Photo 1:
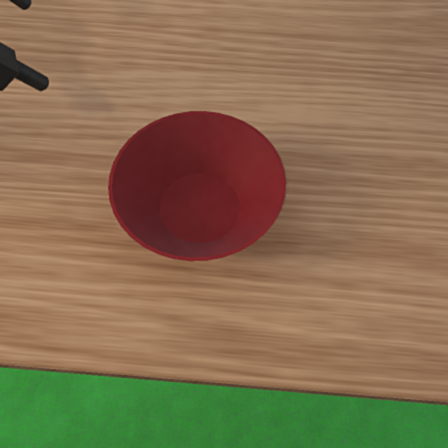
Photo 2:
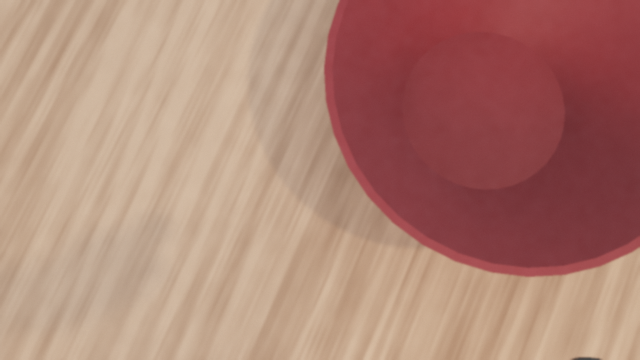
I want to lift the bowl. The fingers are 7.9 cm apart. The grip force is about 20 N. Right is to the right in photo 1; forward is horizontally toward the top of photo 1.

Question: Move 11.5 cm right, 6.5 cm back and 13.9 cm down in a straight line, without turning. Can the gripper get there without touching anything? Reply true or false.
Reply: false
